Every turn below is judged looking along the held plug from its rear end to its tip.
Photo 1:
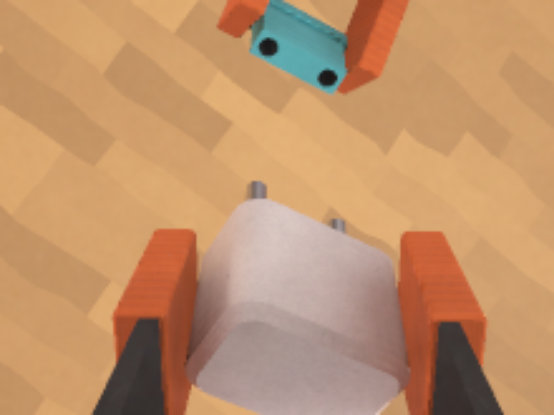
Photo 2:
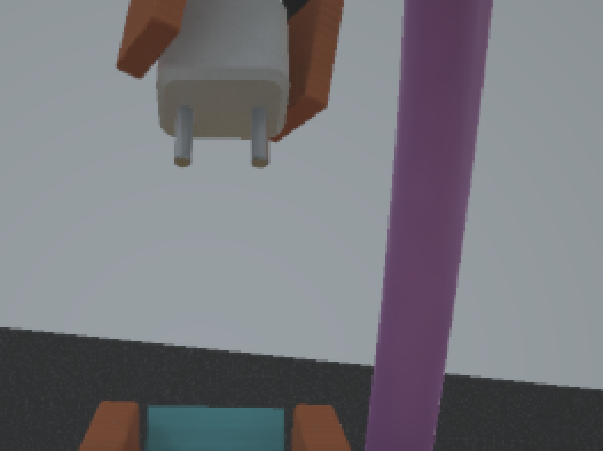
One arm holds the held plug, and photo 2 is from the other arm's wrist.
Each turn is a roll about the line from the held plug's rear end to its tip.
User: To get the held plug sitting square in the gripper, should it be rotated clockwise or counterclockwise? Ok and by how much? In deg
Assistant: counterclockwise, 30°

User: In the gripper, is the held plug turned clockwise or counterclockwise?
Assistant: clockwise
